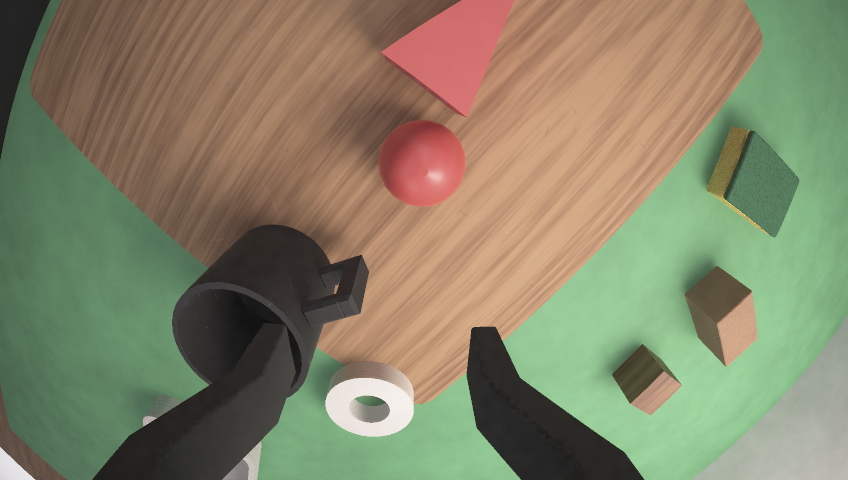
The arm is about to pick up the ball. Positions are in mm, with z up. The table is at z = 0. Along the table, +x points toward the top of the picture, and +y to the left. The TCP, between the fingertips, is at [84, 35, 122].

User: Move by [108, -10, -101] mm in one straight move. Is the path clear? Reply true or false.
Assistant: false

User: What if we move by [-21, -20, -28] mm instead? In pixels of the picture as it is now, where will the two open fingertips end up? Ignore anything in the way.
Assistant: [361, 350] and [502, 349]

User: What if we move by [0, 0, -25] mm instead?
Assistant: [307, 311] and [459, 313]

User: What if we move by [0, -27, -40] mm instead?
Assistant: [376, 293] and [516, 292]

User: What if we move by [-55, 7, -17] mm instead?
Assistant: [308, 418] and [439, 422]
